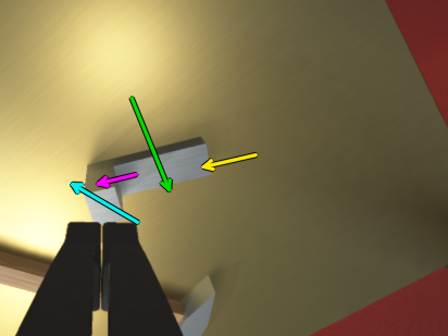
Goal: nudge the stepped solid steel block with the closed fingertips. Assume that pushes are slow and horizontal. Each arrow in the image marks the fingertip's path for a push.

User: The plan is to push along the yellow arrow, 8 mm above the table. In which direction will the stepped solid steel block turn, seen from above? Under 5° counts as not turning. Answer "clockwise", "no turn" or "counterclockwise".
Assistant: no turn
